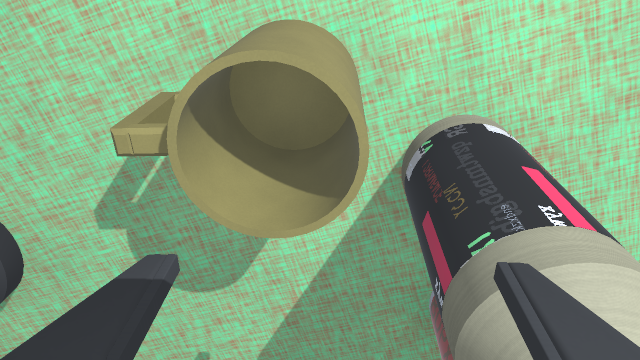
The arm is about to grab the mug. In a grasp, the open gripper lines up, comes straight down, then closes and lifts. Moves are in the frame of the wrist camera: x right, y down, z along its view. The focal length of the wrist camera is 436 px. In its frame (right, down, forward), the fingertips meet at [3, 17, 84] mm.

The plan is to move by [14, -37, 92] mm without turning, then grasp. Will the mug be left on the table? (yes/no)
no

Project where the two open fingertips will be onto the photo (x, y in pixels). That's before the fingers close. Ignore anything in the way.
[285, 128] and [436, 130]

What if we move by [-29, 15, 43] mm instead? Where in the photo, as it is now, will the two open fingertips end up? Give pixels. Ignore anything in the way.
[128, 286] and [336, 292]
